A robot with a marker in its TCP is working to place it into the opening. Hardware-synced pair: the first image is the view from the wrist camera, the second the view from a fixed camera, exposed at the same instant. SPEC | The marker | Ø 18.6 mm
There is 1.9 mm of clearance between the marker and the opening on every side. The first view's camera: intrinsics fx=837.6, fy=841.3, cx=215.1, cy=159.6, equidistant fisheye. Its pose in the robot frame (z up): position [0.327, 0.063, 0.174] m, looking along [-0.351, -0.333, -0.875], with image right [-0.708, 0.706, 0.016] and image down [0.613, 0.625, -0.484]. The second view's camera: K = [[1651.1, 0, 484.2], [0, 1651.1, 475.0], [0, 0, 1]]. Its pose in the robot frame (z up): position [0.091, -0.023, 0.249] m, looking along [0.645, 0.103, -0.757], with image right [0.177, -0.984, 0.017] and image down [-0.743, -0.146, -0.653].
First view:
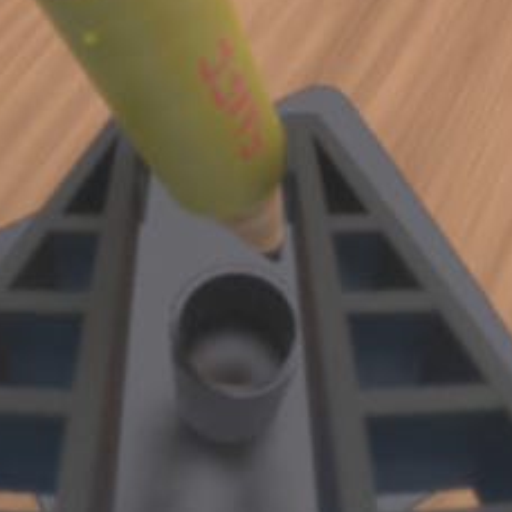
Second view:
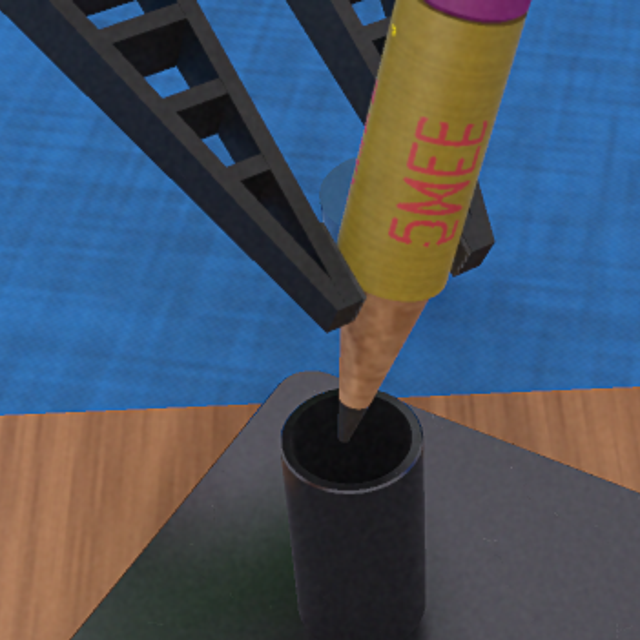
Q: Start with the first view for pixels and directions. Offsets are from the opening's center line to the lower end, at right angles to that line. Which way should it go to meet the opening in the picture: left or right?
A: Left

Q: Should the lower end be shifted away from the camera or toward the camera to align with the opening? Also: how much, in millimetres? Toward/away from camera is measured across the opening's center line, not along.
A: 10.2 mm toward

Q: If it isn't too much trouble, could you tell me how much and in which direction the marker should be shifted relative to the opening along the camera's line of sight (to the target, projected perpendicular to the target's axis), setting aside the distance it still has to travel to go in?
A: 10.2 mm toward the camera

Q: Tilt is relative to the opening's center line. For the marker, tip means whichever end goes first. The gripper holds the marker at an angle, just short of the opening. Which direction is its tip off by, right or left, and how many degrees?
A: Right, 16 degrees
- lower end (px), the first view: x=276, y=258
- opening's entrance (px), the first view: x=237, y=327
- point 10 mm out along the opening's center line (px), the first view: x=239, y=310
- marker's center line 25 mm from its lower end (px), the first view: x=243, y=196
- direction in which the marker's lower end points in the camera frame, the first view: [0.27, 0.48, 0.84]
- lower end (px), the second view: x=343, y=438
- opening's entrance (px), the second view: x=351, y=437
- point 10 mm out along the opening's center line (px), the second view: x=349, y=400
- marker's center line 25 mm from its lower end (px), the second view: x=374, y=325
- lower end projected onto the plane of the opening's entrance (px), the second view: x=347, y=484
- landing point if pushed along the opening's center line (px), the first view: x=271, y=282
